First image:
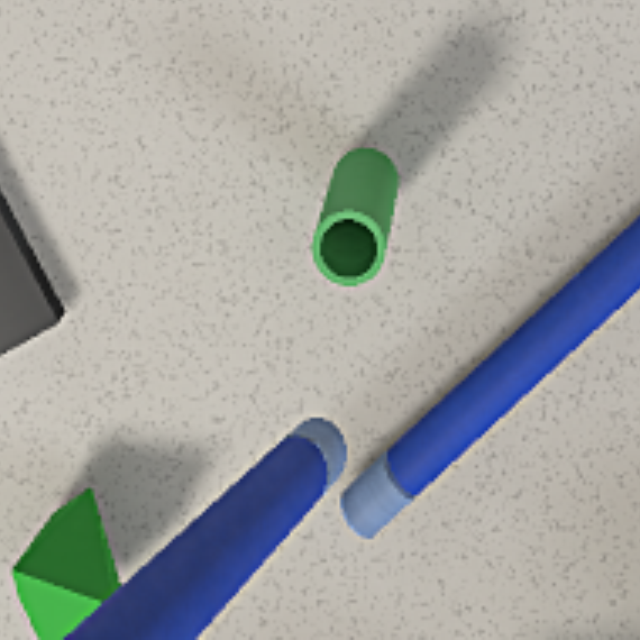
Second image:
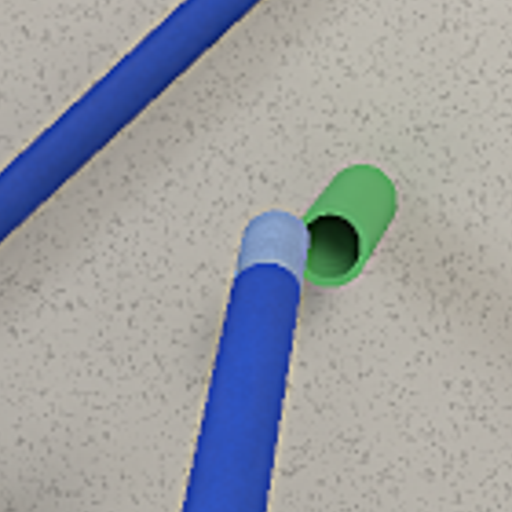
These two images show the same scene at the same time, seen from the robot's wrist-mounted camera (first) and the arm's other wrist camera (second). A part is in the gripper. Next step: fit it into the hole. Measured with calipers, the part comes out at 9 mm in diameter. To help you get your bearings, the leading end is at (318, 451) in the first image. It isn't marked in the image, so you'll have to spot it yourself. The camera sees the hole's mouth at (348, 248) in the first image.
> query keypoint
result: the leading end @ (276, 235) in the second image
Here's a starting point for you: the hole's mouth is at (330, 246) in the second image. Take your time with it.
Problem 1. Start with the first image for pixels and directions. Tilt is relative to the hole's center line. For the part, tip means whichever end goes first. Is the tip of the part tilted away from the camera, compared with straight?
Yes
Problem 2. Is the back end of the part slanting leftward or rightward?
It slants leftward.
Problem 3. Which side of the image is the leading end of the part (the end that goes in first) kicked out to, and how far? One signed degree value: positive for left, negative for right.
-11°
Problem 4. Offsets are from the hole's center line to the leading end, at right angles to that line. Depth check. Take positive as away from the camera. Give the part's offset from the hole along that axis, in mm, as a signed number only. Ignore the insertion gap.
+11.6
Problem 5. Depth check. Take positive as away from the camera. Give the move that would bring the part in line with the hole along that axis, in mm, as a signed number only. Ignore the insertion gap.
-11.6
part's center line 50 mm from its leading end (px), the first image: (210, 561)
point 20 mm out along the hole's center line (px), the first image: (333, 310)
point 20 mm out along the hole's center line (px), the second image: (300, 287)
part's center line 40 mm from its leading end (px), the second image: (236, 447)
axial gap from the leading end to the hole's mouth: 35.9 mm
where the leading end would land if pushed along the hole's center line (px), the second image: (331, 168)
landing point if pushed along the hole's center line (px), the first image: (348, 320)
